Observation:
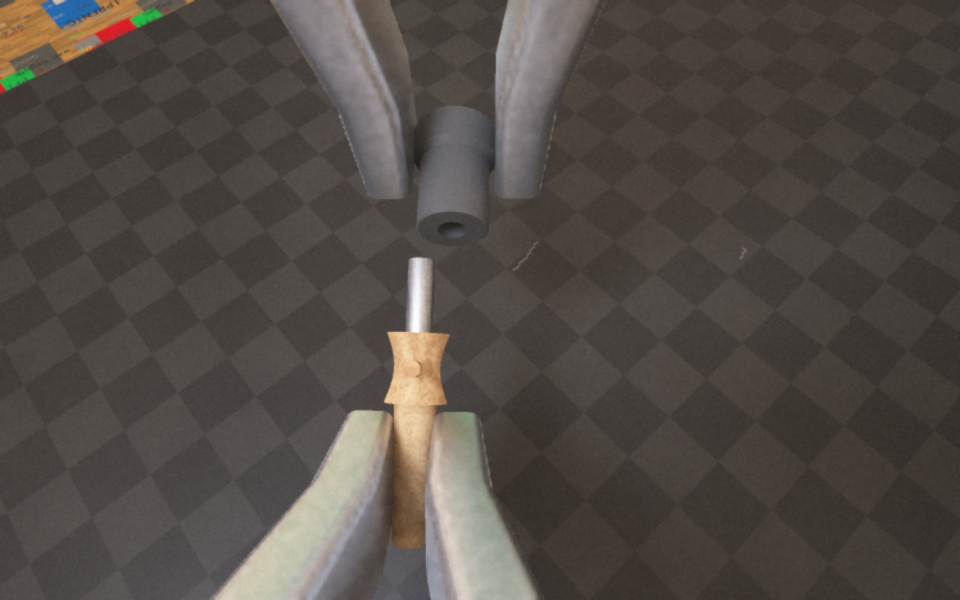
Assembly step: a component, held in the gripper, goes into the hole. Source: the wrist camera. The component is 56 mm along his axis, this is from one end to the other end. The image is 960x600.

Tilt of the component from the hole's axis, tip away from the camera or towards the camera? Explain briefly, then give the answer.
If it were straight, the component would be seen about 63° from end-on
It's seen about 80° from end-on
Its back end leans 80 - 63 = 17° away from the camera, so its tip points towards the camera
So: towards
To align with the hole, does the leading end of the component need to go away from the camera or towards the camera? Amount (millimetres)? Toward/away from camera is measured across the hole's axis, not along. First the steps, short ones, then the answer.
Tip at x=422, y=259, hole at x=452, y=230
Gap along the axis ≈ 6.3 mm
Pushed straight in, it lands at x=423, y=233
Its miss has a component of 4.9 px away from the camera
Scale that way ≈ 2.42 px/mm
Offset = 4.9 / 2.42 = 2.0 mm
So: 2.0 mm towards
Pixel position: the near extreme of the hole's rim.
x=453, y=222
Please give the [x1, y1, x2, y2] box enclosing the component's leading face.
[408, 257, 435, 262]
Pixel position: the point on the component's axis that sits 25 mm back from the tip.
x=416, y=382
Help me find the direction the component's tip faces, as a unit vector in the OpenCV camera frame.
[0.03, -0.99, 0.10]
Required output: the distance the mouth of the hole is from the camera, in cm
12.2 cm
